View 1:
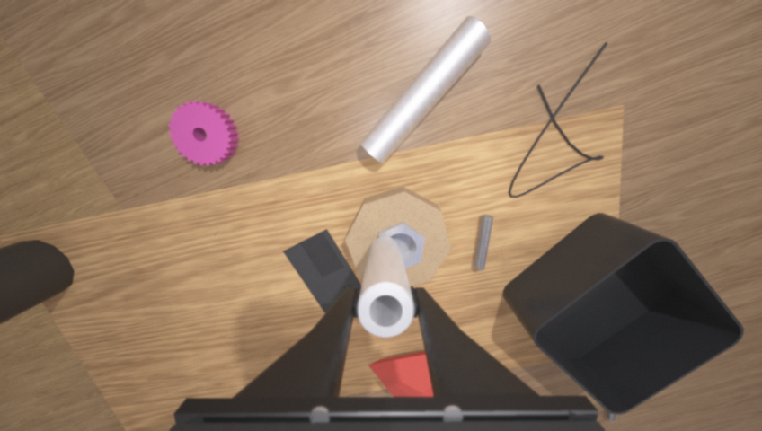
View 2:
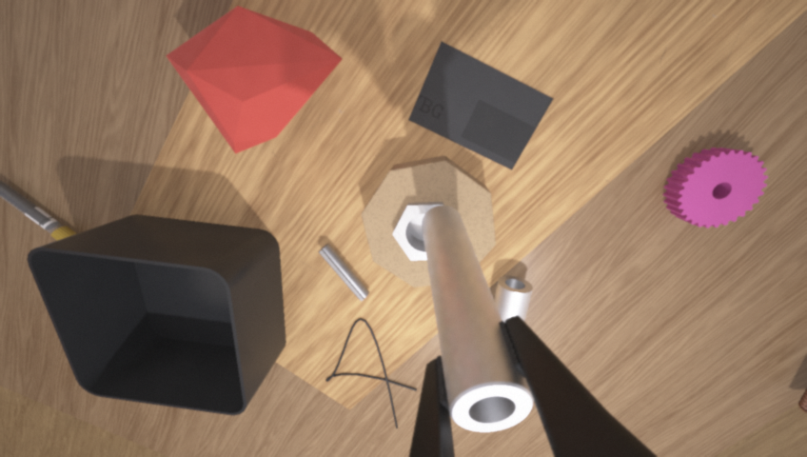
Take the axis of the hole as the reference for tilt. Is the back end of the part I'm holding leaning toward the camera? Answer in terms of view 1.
Yes.

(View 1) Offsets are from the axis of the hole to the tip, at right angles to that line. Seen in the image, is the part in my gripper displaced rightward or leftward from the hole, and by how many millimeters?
Leftward, 14 mm

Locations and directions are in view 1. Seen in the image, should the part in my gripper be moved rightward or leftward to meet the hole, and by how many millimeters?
Rightward, 14 mm

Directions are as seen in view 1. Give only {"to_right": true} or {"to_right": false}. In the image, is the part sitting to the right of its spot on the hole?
{"to_right": false}
